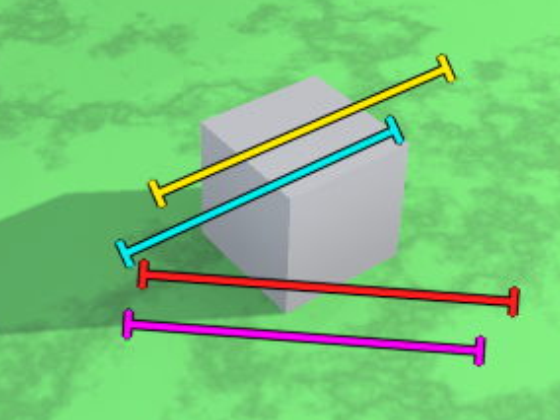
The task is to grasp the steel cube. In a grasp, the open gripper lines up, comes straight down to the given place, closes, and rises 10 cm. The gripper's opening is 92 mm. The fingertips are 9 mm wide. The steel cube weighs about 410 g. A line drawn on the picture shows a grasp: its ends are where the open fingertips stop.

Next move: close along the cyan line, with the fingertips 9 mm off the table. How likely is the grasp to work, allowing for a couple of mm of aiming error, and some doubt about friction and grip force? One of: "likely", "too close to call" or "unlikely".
likely
